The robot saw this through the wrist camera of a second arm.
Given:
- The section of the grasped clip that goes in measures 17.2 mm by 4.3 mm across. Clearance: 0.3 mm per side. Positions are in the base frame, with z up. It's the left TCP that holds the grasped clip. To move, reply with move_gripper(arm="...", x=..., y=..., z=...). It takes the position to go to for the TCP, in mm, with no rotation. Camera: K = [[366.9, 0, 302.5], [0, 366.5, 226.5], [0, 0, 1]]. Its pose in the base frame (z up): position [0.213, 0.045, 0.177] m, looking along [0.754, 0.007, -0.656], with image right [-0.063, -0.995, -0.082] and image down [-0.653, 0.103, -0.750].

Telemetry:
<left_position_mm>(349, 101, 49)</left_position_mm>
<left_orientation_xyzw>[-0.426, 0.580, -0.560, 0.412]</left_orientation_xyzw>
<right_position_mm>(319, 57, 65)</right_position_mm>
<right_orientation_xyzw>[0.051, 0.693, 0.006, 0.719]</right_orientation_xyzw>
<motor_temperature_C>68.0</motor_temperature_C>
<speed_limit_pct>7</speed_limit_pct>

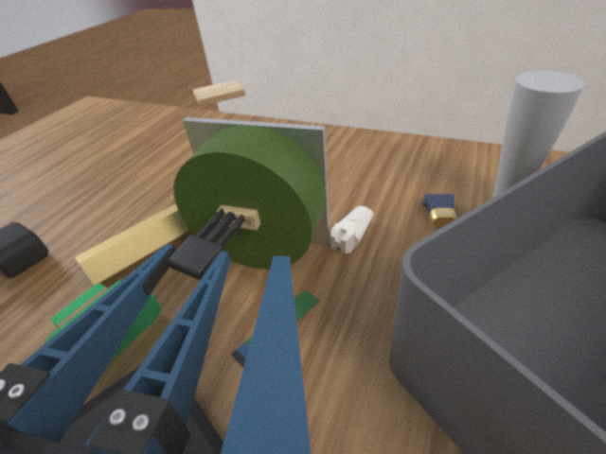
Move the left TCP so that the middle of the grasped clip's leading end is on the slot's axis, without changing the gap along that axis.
move_gripper(arm="left", x=349, y=101, z=43)

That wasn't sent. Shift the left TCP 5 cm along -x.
move_gripper(arm="left", x=299, y=101, z=49)
